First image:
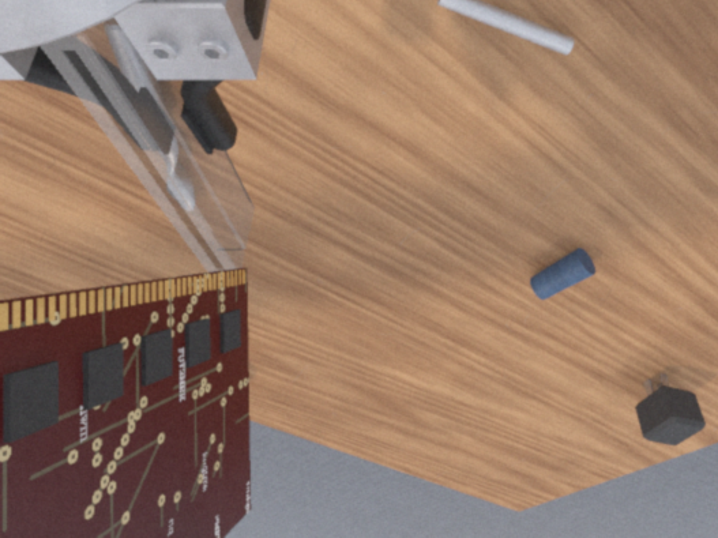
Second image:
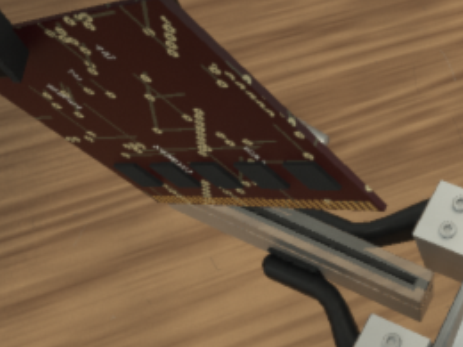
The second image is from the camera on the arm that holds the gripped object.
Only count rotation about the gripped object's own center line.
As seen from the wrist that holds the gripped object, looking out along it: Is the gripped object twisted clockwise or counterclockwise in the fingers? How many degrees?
clockwise, 22°

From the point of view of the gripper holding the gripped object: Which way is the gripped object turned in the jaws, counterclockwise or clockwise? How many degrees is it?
clockwise, 22°

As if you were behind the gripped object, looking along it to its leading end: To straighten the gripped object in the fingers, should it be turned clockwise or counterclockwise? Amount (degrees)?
counterclockwise, 22°
